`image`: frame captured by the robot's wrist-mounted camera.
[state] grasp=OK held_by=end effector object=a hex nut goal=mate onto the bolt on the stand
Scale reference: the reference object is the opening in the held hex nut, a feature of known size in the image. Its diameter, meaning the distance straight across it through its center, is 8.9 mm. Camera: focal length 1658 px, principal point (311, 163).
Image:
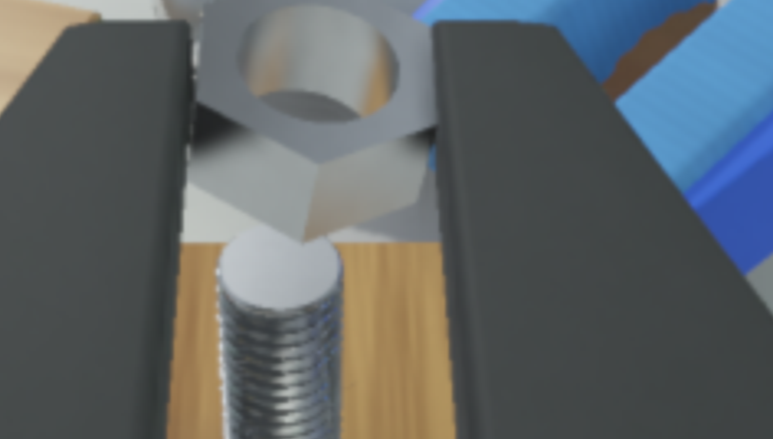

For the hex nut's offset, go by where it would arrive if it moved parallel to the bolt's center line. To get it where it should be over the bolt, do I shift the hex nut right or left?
left
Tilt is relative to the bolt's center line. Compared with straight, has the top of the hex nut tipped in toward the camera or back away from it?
It has tipped 5 degrees in toward the camera.
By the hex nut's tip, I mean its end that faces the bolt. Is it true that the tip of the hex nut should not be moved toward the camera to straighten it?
No
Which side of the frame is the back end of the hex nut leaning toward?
Right
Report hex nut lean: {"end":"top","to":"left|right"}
{"end":"top","to":"right"}
